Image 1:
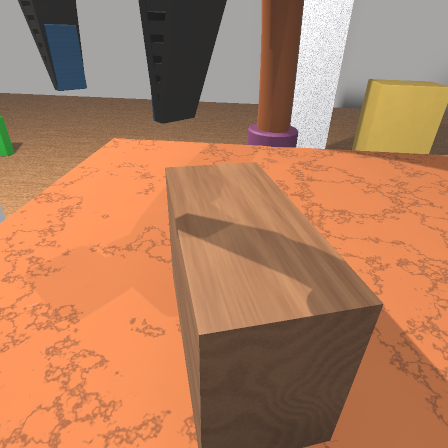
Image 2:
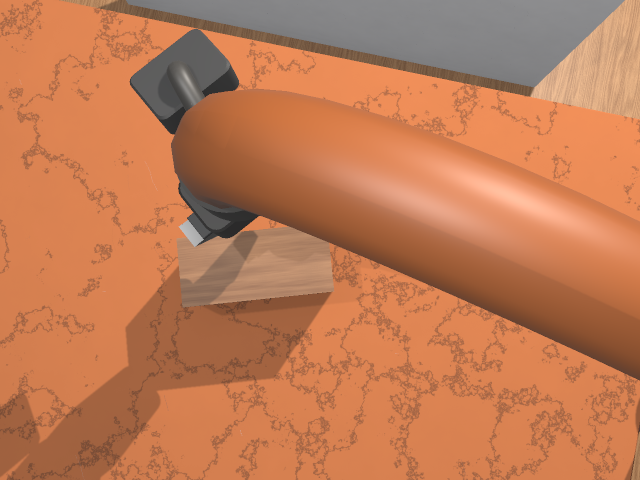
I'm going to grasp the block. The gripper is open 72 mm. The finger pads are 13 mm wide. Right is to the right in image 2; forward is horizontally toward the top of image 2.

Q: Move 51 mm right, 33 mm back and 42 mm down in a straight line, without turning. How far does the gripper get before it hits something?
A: All the way
